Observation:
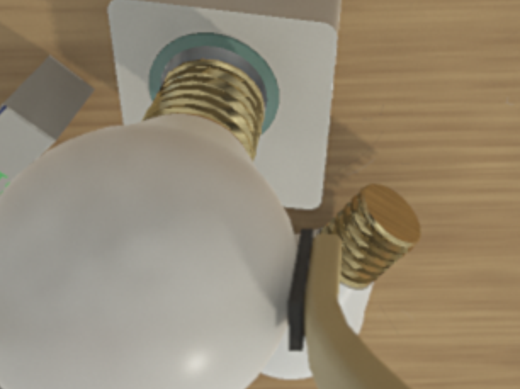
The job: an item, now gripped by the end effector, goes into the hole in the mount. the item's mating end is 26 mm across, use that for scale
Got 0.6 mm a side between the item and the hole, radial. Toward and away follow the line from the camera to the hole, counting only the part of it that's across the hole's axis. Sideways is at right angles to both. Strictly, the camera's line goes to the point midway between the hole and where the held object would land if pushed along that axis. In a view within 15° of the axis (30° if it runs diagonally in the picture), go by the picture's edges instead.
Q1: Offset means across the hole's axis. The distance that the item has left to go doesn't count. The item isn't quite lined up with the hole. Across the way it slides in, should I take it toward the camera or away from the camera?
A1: away

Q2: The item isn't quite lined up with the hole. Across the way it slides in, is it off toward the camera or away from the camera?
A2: toward

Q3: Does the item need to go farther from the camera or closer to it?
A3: Farther from the camera, by 2.4 mm.

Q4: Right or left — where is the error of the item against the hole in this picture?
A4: Right

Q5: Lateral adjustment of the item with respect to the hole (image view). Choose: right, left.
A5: Left

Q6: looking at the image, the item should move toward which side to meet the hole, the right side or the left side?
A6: the left side
